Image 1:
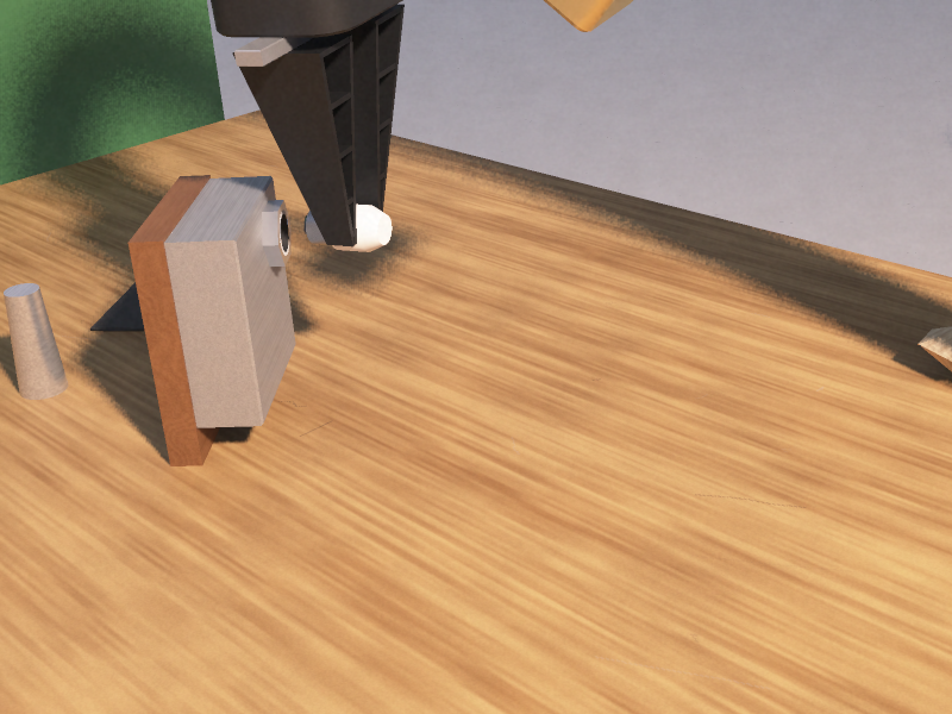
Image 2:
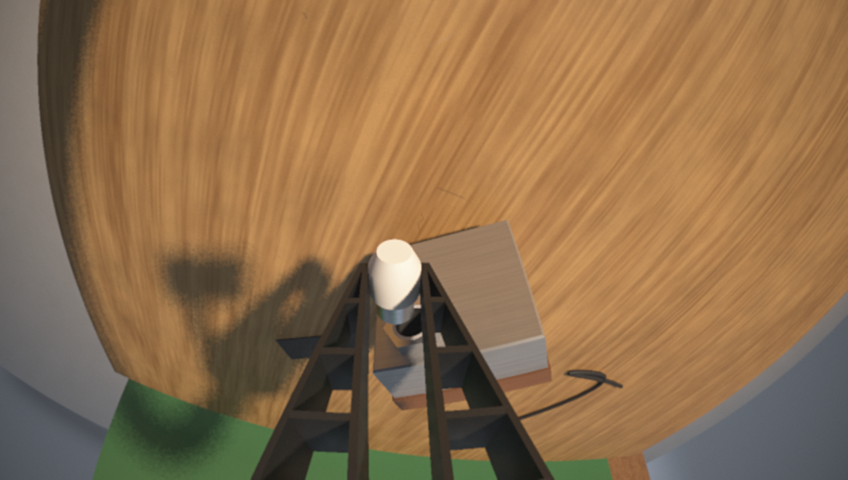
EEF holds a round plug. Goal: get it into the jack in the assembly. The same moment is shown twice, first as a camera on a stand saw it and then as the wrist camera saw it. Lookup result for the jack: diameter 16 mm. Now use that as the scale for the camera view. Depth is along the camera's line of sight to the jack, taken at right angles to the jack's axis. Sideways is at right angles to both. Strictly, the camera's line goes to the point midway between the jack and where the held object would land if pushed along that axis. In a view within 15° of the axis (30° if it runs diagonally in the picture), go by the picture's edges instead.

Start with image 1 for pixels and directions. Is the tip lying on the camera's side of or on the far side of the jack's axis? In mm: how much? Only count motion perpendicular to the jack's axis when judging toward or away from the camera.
3.2 mm to the far side
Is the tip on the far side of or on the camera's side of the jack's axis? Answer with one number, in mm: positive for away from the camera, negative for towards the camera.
3.2
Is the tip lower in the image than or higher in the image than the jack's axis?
higher
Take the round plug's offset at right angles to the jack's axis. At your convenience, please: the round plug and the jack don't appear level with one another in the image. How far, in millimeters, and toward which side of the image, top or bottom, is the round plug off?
Toward the top, 2.9 mm
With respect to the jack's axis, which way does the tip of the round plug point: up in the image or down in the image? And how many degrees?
5° up
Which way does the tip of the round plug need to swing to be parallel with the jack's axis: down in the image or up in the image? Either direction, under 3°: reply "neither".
down
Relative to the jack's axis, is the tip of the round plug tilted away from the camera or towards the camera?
away
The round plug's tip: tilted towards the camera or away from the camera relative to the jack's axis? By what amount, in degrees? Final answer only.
20° away
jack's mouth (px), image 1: [284, 232]
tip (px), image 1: [310, 224]
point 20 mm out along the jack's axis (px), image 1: [331, 230]
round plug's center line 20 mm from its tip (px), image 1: [352, 227]
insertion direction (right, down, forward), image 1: [-1.00, 0.03, 0.08]
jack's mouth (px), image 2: [412, 322]
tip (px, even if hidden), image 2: [395, 312]
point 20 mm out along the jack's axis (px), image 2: [396, 293]
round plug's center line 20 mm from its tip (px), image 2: [394, 280]
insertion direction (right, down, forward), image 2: [0.30, 0.73, 0.61]
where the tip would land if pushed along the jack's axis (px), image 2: [403, 326]
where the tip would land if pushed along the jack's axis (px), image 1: [285, 225]
